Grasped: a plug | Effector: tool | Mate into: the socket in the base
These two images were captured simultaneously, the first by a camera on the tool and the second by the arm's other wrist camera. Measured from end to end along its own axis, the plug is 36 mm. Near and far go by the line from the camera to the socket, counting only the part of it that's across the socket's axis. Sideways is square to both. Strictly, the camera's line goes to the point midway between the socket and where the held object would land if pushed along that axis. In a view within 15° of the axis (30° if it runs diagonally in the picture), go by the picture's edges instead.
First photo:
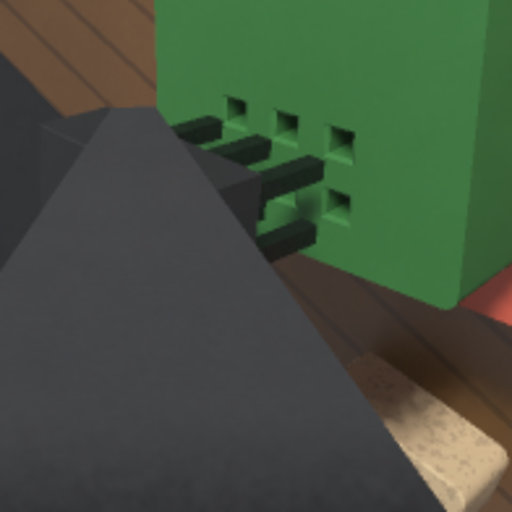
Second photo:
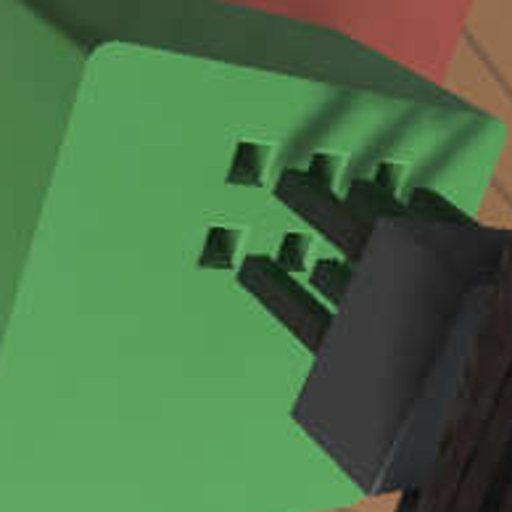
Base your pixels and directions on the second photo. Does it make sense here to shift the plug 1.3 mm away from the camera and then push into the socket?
No. Tilt the plug's tail end 5° towards the camera, pivoting on its leading end. Twist it 2° counterclockwise, as seen from its tail end. Then make that move, and push it straight in.
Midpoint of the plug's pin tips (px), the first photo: [260, 177]
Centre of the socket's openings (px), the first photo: [283, 158]
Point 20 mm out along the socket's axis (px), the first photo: [212, 193]
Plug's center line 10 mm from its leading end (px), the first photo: [221, 190]
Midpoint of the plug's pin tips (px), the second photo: [340, 231]
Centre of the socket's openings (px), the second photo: [311, 211]
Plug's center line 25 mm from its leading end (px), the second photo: [464, 333]
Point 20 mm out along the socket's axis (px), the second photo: [398, 278]
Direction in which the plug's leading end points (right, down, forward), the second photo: [-0.68, -0.46, 0.58]
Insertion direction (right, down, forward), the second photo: [-0.66, -0.40, 0.64]
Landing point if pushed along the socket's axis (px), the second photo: [307, 206]
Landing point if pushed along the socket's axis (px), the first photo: [287, 163]

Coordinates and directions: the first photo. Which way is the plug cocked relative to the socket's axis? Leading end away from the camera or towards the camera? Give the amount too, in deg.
Towards, 1°
